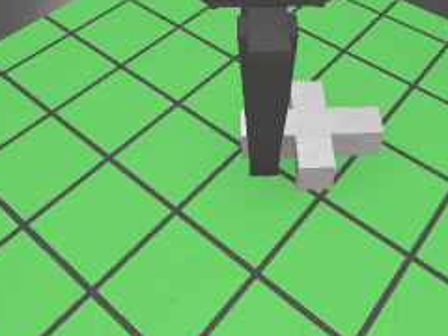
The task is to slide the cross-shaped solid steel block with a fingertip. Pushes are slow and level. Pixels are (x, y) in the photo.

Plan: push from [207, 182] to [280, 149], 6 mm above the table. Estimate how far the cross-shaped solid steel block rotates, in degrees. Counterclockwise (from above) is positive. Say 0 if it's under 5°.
-13
